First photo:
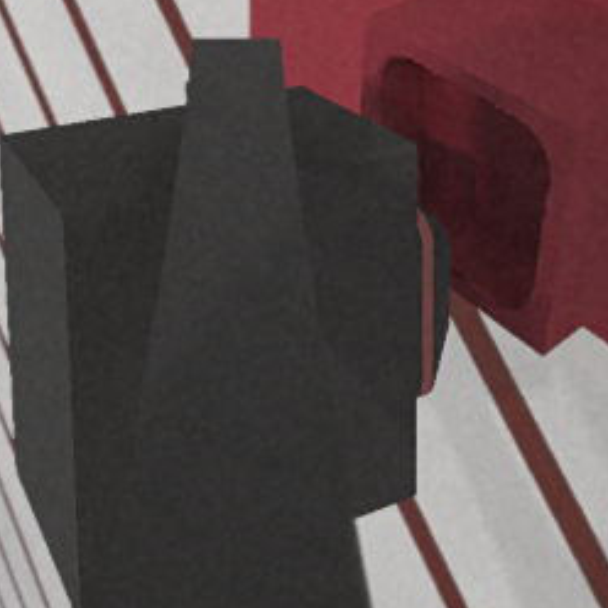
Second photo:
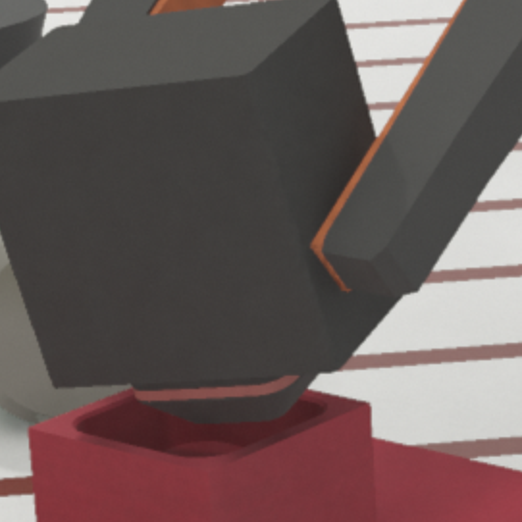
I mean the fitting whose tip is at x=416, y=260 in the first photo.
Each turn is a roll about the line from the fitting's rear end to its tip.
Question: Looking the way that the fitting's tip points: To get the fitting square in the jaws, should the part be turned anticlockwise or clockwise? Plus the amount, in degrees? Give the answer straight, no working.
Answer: Clockwise, 15 degrees
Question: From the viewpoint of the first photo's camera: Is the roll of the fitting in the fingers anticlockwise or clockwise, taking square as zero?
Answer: Anticlockwise
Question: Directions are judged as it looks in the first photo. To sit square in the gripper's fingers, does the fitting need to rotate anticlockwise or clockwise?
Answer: Clockwise
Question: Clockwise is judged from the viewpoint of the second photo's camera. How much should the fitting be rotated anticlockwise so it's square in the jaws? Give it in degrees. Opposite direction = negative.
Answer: -15
